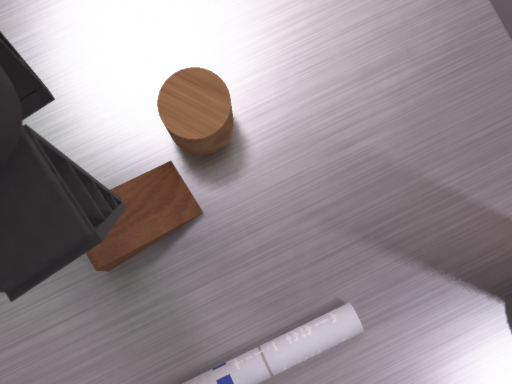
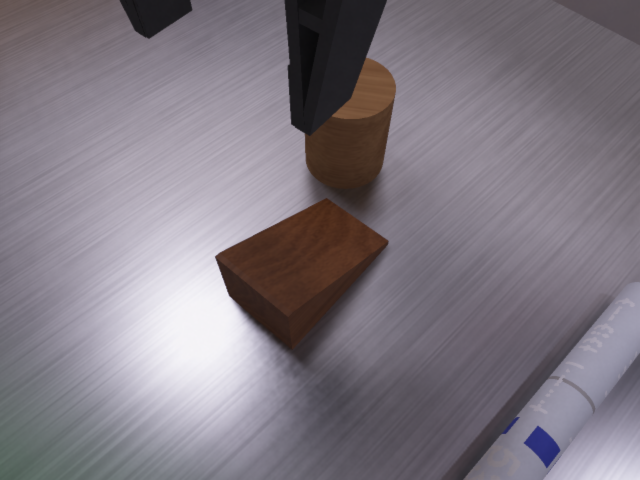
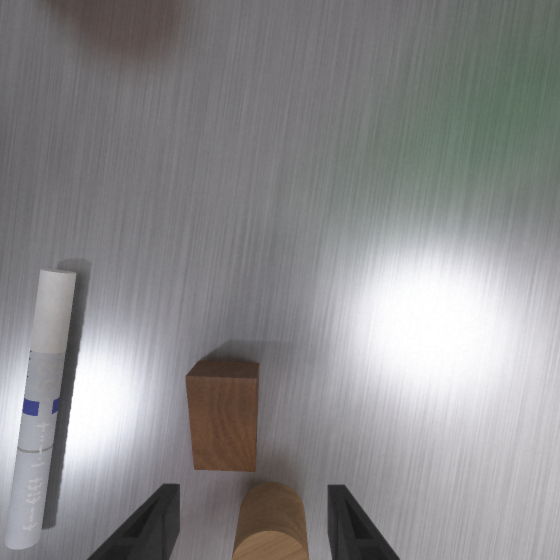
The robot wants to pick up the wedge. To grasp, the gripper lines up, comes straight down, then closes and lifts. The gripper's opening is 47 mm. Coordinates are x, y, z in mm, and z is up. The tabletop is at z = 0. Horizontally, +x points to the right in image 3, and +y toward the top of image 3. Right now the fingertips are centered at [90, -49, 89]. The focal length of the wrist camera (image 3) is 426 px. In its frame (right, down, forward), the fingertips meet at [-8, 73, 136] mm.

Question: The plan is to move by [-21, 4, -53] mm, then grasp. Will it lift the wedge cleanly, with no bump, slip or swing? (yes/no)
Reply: no
